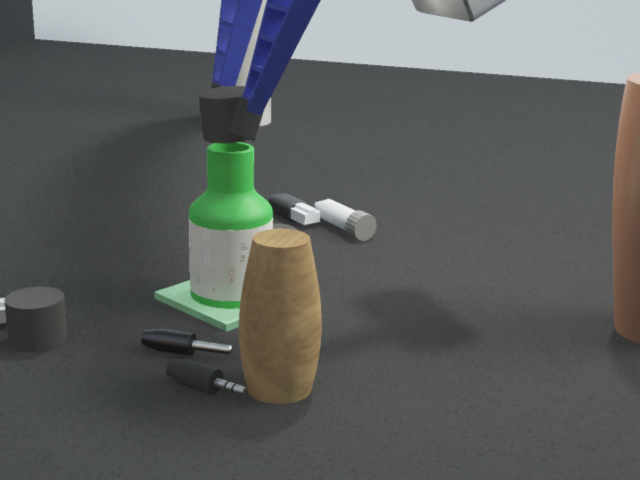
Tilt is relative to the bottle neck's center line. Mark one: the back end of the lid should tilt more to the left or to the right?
right
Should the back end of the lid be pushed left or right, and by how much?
Right, 5°
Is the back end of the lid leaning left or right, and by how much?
Left, 5°
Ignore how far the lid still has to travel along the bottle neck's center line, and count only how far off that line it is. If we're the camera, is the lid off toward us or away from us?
toward us
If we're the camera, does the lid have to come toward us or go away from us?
away from us
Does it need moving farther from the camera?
Yes.
